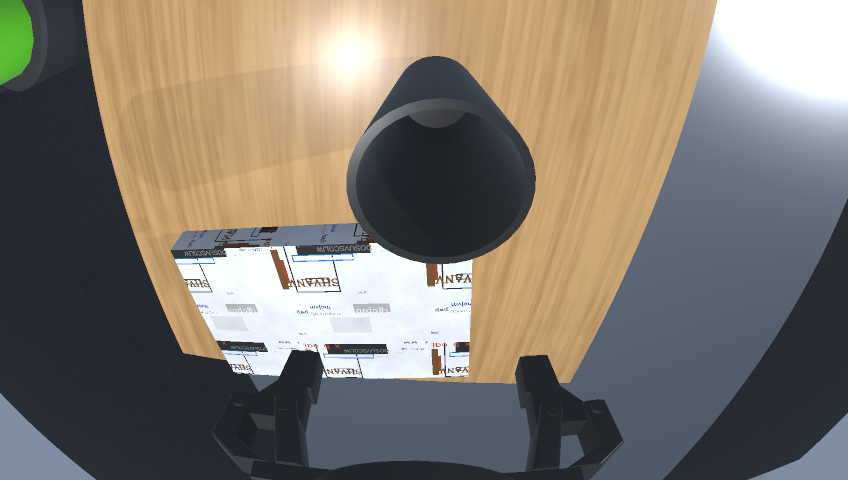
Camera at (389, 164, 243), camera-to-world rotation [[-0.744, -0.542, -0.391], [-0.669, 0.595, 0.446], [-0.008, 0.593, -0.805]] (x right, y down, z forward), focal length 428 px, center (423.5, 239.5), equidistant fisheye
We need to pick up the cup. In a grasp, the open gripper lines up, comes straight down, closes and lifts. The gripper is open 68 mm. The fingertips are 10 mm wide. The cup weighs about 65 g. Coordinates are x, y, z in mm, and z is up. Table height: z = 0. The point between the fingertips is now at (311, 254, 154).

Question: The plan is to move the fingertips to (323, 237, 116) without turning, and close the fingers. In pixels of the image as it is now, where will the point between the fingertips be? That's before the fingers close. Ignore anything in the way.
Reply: (428, 249)

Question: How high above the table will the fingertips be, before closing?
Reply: 116 mm

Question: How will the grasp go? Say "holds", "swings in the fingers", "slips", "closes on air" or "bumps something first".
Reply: closes on air

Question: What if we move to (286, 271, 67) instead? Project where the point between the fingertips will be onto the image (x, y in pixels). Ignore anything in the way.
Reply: (436, 267)

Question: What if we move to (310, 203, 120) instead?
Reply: (520, 218)
